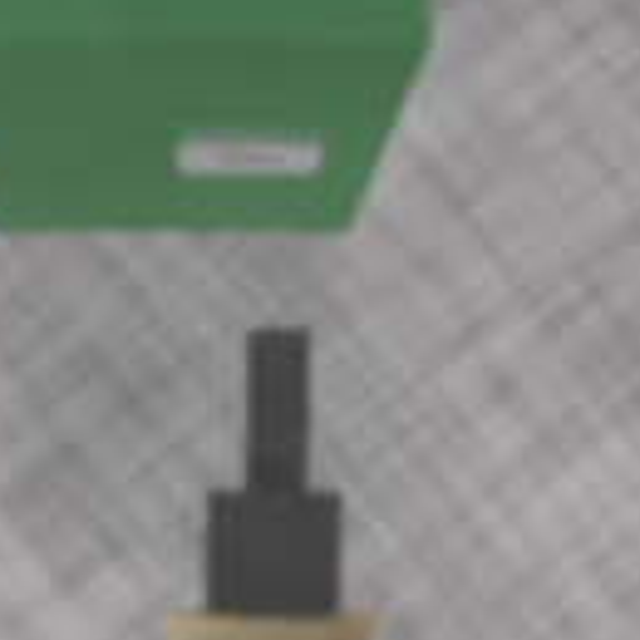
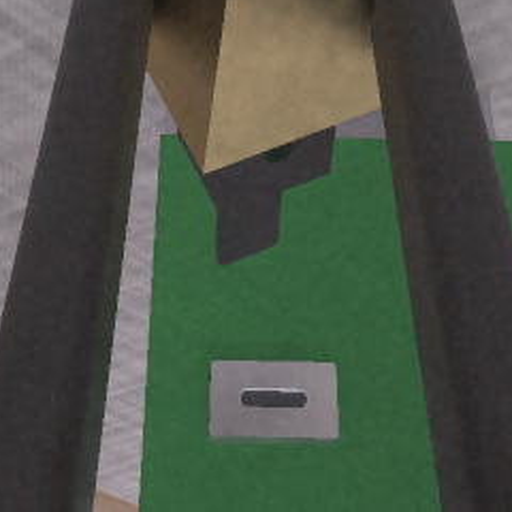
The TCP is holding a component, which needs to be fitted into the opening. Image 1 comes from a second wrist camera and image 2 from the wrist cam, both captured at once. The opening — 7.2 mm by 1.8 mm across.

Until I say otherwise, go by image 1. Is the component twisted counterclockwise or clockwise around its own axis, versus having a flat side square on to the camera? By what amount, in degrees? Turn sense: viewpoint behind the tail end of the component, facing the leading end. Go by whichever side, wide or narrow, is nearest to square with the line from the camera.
Can't tell exactly from this view: probably between 2° counterclockwise and 37° counterclockwise. A closer look or another angle would help.

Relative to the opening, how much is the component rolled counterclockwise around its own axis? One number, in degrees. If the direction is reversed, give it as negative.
26

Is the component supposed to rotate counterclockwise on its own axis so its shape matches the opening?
No

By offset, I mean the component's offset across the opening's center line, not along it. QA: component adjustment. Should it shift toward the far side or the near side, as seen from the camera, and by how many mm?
Near side, 9.5 mm

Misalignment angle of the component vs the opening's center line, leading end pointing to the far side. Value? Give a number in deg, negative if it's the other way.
-3

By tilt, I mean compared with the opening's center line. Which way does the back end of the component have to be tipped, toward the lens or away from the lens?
Toward the lens
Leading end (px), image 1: (278, 328)
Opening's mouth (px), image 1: (249, 159)
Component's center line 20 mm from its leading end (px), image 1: (275, 516)
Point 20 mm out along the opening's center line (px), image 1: (249, 351)
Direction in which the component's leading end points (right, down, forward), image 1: [0.02, -1.00, -0.09]
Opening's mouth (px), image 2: (273, 398)
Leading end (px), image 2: (246, 249)
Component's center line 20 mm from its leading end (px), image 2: (253, 136)
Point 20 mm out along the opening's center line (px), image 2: (281, 315)
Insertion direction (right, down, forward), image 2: [-0.02, 0.66, 0.75]
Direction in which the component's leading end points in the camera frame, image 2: [-0.03, 0.70, 0.71]
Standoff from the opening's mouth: 15.9 mm
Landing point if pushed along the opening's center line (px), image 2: (243, 318)
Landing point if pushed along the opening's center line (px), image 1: (277, 186)

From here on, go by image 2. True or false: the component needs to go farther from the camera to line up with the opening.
False
